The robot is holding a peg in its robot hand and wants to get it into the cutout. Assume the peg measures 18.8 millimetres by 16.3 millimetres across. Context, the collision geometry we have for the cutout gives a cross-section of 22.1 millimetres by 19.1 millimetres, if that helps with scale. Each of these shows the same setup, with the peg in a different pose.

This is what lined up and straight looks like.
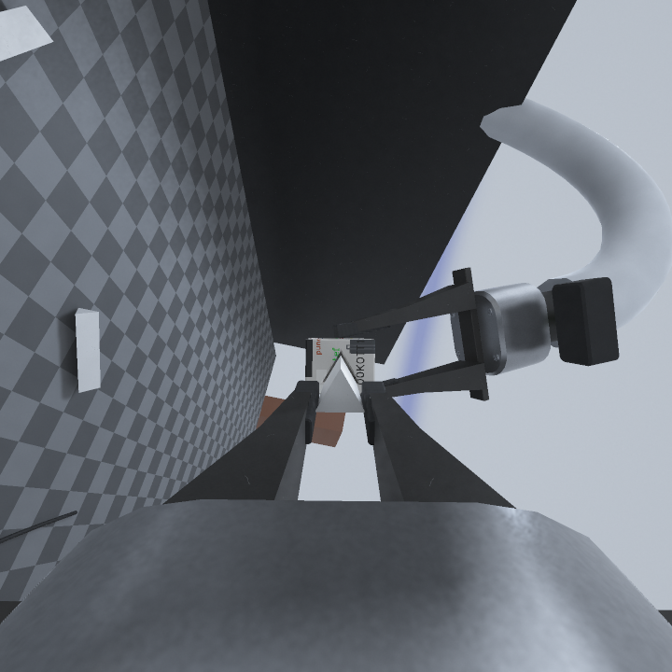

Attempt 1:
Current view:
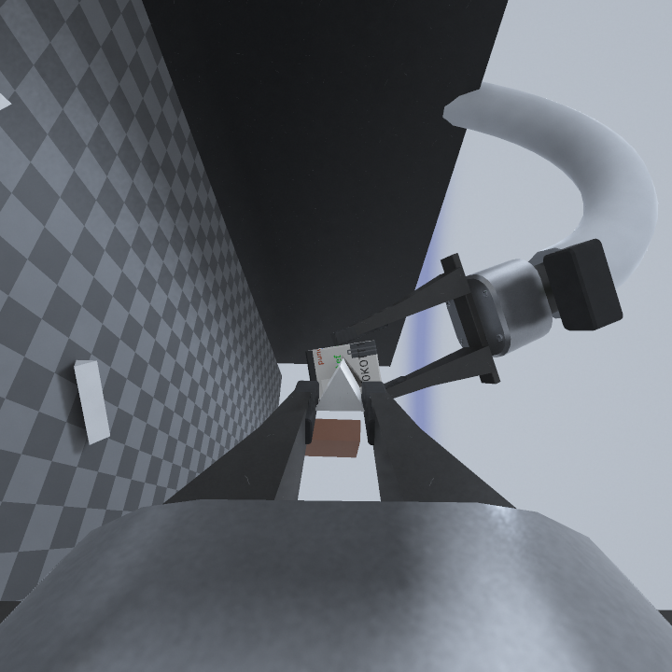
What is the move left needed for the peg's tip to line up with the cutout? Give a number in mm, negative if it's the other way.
-1.8
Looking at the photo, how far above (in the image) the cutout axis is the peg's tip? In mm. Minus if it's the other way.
+1.8

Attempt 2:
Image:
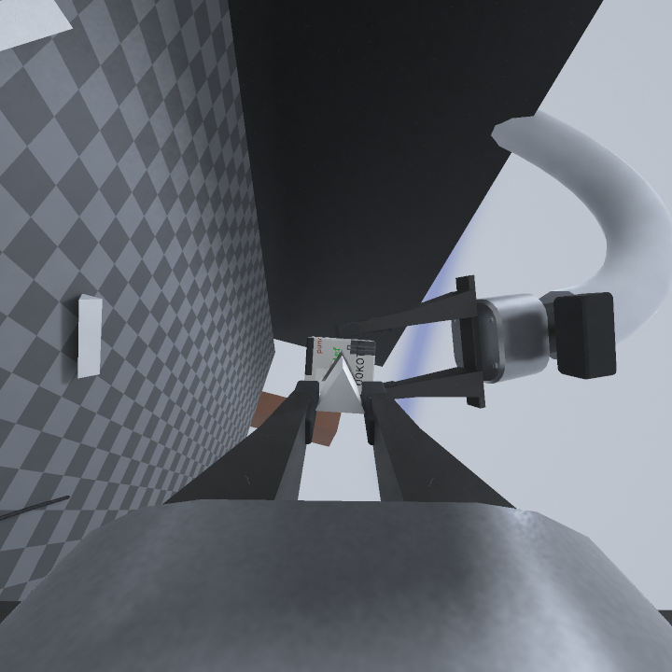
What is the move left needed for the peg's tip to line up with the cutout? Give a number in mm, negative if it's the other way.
+0.6
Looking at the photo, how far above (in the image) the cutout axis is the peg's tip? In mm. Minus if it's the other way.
+0.1
